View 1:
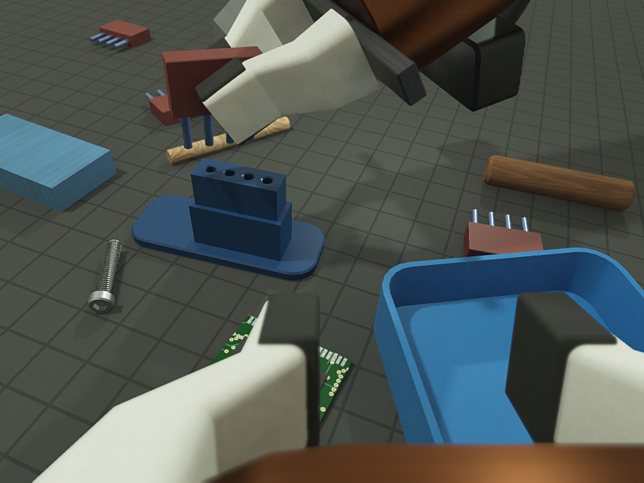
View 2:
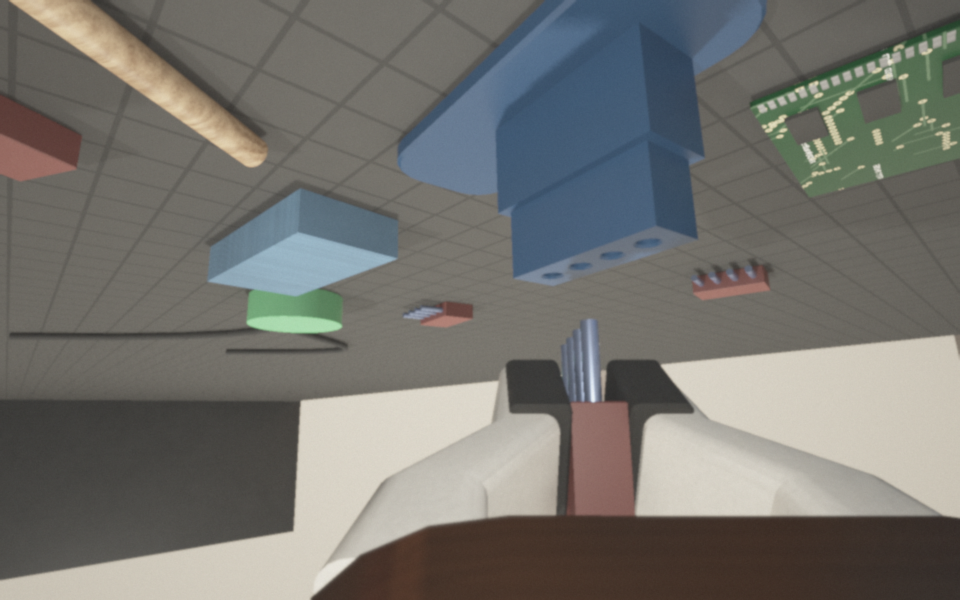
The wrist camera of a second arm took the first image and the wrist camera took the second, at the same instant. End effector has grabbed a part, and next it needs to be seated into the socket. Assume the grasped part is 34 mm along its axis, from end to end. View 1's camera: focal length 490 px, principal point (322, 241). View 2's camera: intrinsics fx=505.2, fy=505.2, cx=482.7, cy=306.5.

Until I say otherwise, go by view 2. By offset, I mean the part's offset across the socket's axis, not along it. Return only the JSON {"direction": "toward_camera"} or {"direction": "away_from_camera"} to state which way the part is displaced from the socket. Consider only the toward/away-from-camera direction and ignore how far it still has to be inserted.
{"direction": "away_from_camera"}

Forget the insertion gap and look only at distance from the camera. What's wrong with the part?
Too far from the camera.

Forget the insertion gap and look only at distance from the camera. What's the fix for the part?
Move it toward the camera.

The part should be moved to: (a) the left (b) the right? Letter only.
b

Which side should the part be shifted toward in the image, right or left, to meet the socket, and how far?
Right, 4.5 mm

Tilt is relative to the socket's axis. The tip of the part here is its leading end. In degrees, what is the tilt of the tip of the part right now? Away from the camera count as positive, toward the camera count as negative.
+2.2°

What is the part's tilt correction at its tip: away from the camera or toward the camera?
The tip needs 2.2° toward the camera.

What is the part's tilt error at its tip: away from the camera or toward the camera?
The tip is off by 2.2° away from the camera.
